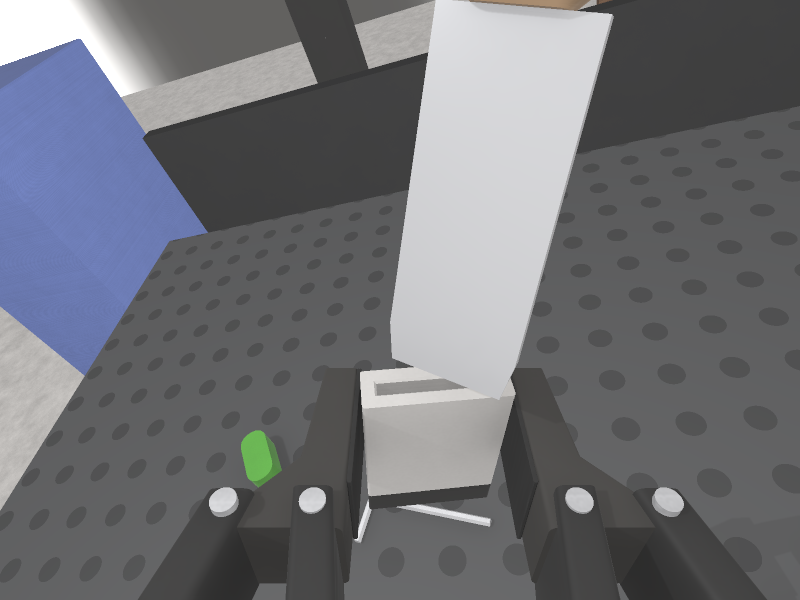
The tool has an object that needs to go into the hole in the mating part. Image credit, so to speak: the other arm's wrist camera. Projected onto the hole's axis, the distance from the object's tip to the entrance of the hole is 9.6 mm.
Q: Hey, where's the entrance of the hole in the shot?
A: (436, 383)
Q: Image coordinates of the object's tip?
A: (444, 376)
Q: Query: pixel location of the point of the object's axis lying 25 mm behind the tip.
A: (469, 255)
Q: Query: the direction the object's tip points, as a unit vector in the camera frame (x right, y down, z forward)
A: [-0.13, 0.90, 0.42]
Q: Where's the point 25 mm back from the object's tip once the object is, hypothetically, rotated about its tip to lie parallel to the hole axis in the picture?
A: (455, 276)
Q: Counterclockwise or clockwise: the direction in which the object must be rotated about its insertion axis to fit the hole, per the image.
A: counterclockwise
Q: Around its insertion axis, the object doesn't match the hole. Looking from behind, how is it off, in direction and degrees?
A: Clockwise by 35°
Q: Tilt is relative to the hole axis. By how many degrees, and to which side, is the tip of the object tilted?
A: 5° to the left
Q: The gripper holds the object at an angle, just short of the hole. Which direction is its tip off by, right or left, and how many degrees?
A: Left, 5 degrees
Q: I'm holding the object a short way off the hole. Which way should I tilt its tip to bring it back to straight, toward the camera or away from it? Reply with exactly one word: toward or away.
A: away
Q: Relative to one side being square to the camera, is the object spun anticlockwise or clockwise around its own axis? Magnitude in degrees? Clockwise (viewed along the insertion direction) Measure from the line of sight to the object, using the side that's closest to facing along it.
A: 16° clockwise
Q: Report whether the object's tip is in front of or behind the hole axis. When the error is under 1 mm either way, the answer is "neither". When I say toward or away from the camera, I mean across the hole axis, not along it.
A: in front
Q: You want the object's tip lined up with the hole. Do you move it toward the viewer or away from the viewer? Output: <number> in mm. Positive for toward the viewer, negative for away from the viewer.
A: -5.8
